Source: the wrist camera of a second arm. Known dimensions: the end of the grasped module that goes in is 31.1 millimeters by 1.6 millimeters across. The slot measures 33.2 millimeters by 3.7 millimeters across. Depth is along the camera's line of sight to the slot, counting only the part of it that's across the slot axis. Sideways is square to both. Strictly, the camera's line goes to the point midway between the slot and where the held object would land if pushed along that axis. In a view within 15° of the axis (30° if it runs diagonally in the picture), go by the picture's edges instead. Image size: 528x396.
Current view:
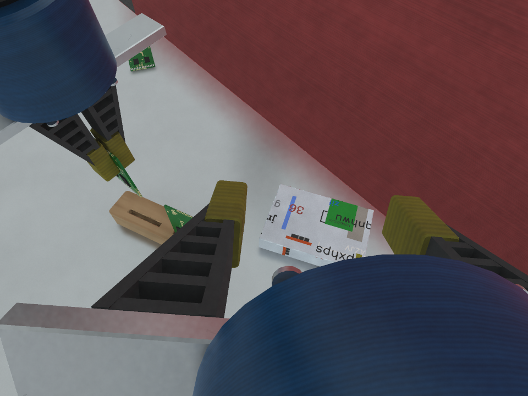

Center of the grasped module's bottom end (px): (128, 185)
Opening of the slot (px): (144, 217)
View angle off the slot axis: 34.7°
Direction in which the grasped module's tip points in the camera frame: [0.01, 0.49, 0.87]
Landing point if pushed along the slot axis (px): (145, 217)
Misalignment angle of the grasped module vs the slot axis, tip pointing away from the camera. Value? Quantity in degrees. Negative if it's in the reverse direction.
2.6
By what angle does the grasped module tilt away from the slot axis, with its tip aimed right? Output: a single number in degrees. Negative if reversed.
3.7
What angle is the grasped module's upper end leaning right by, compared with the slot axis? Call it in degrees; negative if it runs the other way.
-3.7
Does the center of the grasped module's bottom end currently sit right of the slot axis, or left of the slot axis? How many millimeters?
1 mm right
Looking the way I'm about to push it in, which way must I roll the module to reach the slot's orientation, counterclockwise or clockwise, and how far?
Counterclockwise, 14.7°.
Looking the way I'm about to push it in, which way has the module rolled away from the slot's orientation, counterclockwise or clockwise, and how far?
Clockwise, 14.7°.
